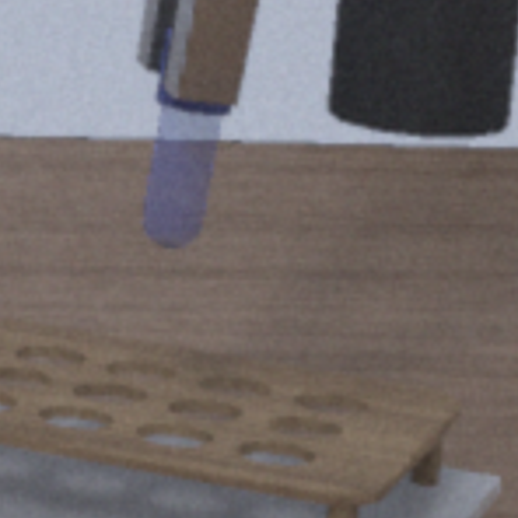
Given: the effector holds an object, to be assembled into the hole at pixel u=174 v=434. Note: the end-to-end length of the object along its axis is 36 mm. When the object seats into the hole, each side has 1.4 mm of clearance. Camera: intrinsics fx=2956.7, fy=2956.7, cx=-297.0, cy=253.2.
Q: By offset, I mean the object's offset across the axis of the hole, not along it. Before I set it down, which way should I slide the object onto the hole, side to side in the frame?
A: Right

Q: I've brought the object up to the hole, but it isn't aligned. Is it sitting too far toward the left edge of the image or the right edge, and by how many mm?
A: The left edge, 4 mm

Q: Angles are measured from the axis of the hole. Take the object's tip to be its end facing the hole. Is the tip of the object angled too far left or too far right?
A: Too far left

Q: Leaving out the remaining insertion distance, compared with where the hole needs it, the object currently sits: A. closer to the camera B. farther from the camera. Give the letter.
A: B
